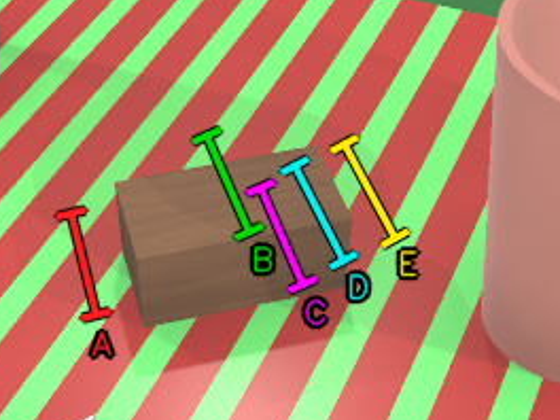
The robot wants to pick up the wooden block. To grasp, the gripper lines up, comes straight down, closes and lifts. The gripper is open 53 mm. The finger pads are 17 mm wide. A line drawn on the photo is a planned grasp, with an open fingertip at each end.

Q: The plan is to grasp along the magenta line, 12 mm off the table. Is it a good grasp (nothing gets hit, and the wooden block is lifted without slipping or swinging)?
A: Yes
